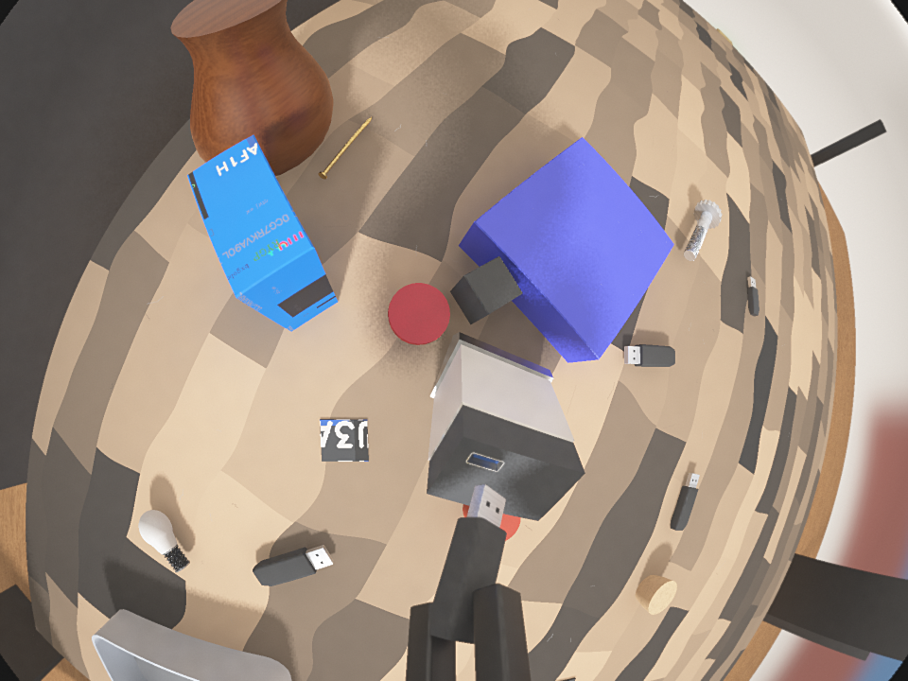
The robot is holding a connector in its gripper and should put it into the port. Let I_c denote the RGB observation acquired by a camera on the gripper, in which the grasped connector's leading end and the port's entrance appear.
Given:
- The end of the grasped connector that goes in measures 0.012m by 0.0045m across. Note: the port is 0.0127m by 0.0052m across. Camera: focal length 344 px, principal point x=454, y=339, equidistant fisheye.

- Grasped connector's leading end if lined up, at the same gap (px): x=487, y=491
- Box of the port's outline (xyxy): [466, 452, 504, 471]
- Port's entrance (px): x=485, y=462
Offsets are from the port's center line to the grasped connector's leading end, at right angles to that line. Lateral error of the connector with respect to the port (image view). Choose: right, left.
Right
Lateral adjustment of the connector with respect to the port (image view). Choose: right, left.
Left
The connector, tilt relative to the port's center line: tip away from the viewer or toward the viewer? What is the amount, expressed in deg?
15.0° toward
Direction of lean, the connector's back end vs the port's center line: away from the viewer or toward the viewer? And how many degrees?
15.0° away
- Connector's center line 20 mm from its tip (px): x=477, y=548
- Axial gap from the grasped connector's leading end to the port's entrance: 13.9 mm
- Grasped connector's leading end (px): x=490, y=492
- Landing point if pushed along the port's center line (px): x=488, y=462
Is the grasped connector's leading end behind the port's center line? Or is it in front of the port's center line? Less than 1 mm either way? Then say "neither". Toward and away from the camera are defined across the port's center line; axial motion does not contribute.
neither
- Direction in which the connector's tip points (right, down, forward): [0.25, -0.65, 0.72]
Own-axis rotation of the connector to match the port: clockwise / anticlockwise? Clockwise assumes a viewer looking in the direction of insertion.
Anticlockwise
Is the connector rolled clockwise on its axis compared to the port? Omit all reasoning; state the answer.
Yes
